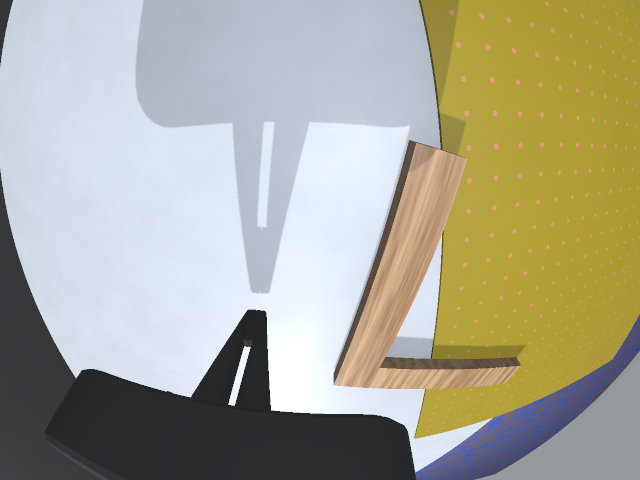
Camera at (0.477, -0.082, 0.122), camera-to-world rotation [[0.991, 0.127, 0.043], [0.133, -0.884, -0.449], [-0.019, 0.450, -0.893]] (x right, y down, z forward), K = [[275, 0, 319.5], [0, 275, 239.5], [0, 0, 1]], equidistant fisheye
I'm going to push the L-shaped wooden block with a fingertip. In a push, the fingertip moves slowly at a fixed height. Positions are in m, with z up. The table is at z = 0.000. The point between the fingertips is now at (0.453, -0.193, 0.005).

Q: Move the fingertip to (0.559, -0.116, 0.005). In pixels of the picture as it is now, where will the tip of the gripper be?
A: (476, 214)

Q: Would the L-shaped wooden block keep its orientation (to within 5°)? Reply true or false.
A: false

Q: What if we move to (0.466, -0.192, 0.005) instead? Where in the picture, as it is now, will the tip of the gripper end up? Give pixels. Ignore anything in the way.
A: (277, 315)

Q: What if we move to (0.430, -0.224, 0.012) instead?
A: (220, 348)
